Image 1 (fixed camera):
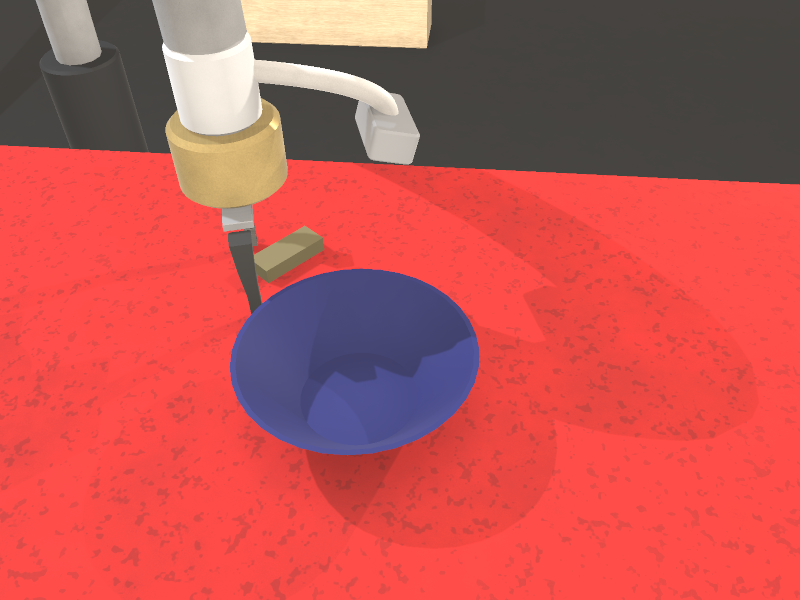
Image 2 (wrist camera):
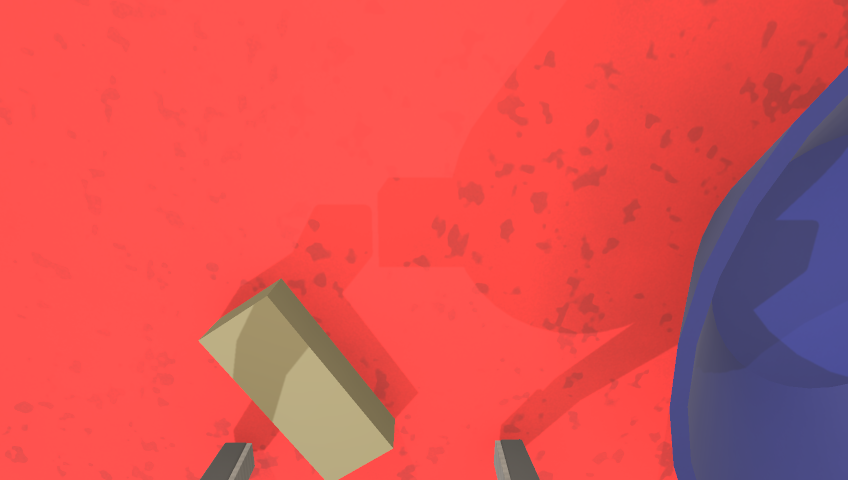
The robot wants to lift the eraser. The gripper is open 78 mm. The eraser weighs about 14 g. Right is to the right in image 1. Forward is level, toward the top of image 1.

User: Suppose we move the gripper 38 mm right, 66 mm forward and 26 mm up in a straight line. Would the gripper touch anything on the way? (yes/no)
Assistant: no
